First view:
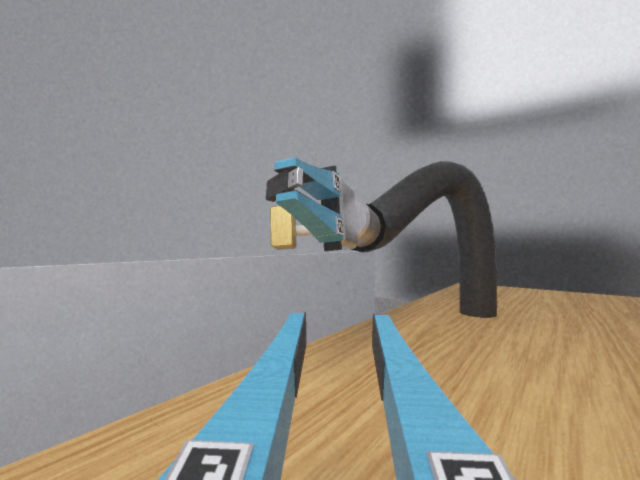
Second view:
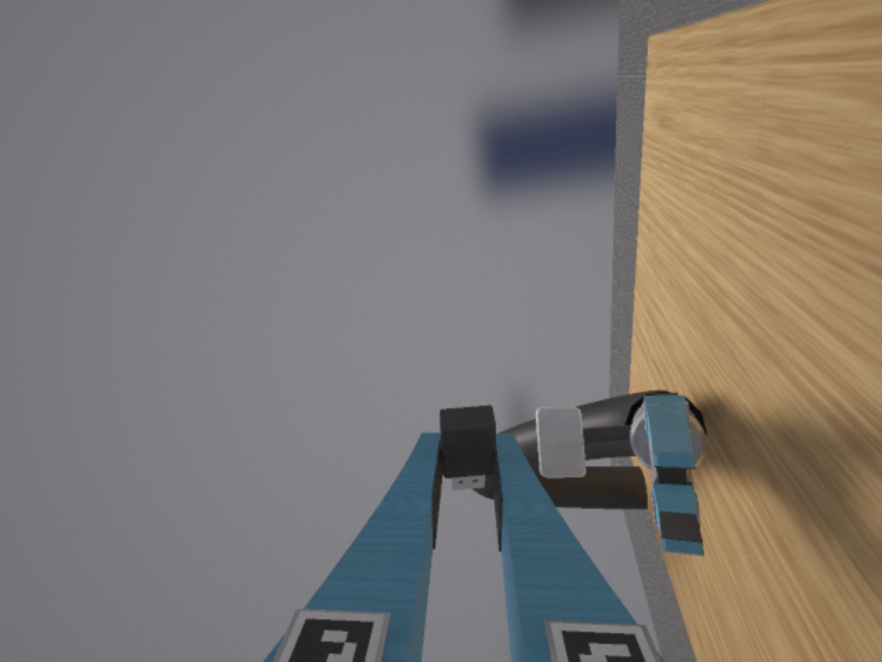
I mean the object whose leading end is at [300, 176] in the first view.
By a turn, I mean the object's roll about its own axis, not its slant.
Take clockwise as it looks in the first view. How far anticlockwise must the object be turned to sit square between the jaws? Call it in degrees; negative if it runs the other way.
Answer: 7
